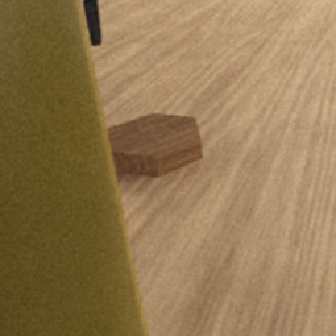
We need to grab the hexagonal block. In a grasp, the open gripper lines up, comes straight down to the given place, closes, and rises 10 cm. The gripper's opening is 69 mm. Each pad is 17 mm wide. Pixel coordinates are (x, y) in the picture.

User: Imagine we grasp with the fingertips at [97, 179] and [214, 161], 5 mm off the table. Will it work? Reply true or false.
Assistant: false
